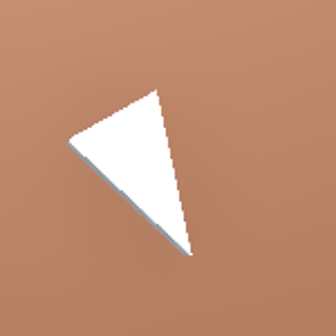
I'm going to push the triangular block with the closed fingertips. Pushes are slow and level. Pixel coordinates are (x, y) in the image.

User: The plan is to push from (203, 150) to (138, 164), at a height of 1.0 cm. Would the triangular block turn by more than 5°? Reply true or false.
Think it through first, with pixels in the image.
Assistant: In the image, it goes mostly left.
The center of mass is at (136, 163).
The push's line passes through the center of mass.
Pushing left, through the center of mass, slides it with almost no turn.
Answer: false
